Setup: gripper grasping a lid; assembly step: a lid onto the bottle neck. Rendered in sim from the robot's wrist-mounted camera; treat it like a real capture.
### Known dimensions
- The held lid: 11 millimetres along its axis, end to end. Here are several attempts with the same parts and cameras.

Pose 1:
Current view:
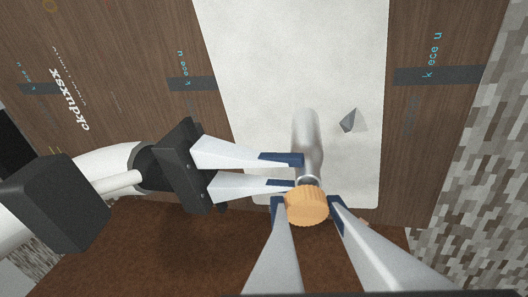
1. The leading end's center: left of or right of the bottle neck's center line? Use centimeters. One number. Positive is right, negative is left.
-0.30

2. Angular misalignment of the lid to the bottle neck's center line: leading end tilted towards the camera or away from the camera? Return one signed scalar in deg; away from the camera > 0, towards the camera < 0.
-6

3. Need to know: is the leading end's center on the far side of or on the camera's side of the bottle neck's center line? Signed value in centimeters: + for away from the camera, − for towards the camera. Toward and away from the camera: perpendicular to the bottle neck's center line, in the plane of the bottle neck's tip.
-0.87

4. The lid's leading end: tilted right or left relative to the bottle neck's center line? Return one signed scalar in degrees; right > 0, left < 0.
-6

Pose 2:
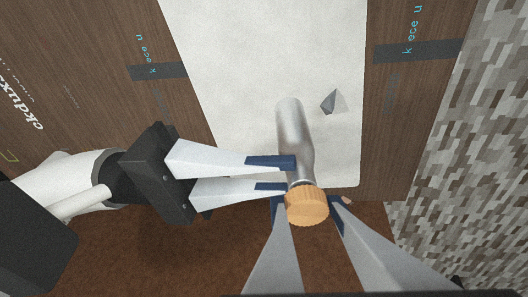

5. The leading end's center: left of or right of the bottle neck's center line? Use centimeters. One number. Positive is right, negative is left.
0.00

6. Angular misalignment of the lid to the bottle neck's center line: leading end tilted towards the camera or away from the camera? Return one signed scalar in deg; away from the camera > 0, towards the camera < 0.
0

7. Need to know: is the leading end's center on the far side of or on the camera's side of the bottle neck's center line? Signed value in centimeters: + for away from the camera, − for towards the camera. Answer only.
0.00

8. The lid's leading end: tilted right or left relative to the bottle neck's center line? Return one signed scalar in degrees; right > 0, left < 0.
0

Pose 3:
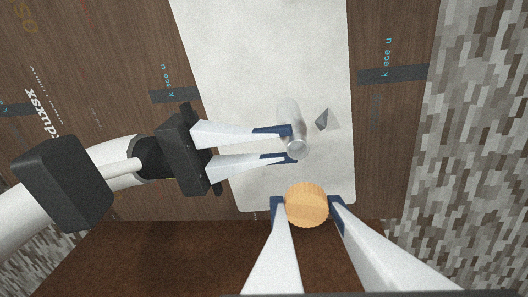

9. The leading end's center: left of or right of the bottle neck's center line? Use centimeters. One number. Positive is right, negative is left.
-0.35

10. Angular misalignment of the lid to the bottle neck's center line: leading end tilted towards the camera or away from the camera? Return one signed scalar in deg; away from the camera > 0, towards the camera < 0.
+4

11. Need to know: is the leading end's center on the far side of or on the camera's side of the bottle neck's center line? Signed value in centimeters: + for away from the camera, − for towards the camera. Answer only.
+0.18

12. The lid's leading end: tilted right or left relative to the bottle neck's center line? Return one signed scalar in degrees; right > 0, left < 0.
+7

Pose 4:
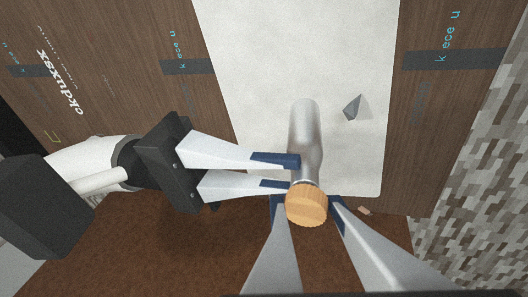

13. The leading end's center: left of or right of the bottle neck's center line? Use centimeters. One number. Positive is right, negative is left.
+0.15

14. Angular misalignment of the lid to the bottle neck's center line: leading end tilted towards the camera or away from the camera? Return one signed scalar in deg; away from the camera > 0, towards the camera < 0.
+2

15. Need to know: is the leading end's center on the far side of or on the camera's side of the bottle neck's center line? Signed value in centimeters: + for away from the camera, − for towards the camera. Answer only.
+0.10

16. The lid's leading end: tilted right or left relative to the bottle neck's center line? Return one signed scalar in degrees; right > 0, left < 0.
+10

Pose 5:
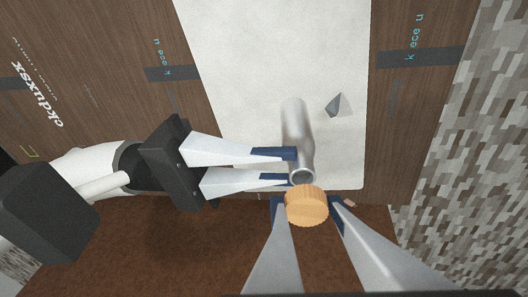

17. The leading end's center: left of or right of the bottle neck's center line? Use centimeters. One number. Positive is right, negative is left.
-0.02

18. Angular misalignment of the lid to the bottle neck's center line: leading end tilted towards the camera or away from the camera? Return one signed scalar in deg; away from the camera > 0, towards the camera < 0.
+2

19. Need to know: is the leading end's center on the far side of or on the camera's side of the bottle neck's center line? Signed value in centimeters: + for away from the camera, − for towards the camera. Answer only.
-0.59

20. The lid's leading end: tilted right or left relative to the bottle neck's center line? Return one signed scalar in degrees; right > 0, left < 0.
+2

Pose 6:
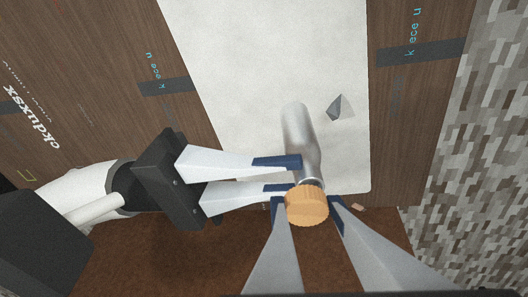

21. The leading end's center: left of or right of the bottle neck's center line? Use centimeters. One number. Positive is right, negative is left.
-0.51

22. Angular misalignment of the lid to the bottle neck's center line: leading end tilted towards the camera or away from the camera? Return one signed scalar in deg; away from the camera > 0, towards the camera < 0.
-2

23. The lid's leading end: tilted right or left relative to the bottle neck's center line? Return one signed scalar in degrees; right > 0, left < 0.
+2

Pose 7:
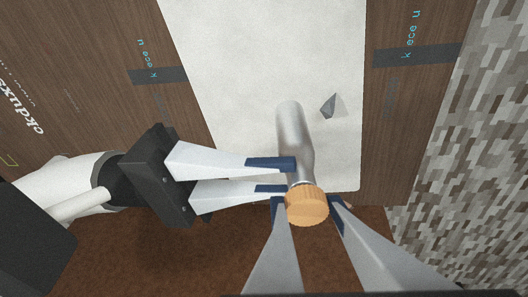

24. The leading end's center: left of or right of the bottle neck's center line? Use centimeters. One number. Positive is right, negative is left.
0.00

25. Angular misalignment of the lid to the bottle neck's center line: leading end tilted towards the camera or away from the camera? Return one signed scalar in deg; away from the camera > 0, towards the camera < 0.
0

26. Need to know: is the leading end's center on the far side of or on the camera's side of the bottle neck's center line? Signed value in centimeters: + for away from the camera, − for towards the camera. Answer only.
-0.01

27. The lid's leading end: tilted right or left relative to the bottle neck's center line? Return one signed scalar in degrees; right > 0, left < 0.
0

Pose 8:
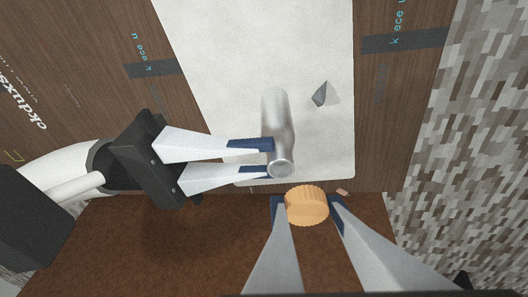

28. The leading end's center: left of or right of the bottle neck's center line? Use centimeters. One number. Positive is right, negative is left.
+1.31

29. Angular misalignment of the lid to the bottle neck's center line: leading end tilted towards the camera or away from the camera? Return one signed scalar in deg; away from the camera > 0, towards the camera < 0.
0

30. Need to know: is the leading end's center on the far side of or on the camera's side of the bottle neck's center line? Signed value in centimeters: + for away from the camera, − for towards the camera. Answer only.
+0.55

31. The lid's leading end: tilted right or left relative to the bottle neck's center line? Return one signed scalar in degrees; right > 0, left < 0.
0
